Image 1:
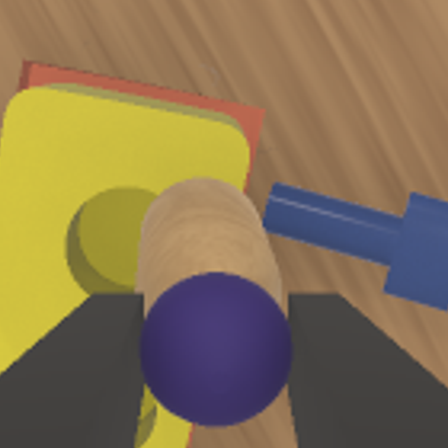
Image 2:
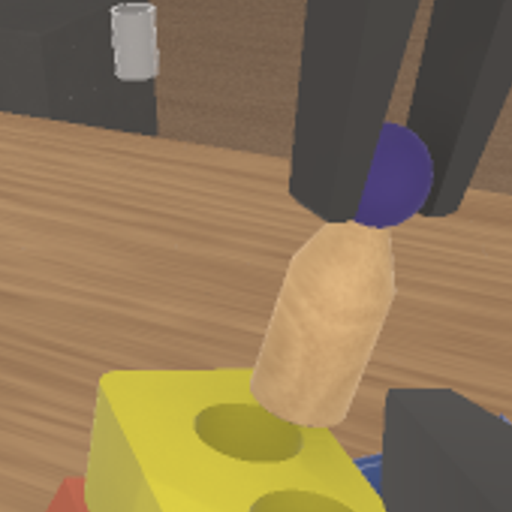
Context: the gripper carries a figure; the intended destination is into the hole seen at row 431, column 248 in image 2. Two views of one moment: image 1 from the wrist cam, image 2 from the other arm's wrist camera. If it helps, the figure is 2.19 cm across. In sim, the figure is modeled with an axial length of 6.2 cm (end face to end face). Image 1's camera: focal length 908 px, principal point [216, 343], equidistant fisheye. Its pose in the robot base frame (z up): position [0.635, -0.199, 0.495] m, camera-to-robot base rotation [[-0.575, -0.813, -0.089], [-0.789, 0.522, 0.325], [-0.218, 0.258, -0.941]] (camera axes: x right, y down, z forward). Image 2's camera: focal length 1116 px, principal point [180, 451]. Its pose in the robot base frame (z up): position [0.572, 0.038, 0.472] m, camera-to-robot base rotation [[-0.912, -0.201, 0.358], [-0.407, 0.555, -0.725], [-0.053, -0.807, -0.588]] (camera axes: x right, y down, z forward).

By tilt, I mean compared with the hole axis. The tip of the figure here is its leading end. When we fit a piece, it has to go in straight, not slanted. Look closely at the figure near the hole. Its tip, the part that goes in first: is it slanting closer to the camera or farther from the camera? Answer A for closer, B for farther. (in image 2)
B
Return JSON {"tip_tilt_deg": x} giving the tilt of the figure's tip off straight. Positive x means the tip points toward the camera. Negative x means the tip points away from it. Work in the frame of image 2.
{"tip_tilt_deg": -2}
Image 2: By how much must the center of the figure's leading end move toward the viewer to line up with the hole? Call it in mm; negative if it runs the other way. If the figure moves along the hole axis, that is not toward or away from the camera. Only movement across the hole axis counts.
11.5
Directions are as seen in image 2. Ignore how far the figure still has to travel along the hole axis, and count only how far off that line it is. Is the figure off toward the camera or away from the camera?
away from the camera
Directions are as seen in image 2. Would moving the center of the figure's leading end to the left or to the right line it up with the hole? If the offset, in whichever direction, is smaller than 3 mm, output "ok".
Left
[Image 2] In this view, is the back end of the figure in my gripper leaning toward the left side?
No
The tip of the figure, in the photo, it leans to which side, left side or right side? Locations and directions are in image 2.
left
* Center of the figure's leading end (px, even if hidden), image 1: [201, 236]
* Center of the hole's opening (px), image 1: [127, 248]
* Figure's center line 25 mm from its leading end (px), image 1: [207, 281]
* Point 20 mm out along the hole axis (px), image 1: [115, 274]
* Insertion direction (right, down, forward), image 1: [0.00, -0.31, 0.95]
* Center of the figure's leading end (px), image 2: [297, 399]
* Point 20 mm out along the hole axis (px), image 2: [267, 347]
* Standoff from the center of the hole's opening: 4.2 mm
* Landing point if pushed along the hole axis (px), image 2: [293, 415]
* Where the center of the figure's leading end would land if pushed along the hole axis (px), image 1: [201, 231]
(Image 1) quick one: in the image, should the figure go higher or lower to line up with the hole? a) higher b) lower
b
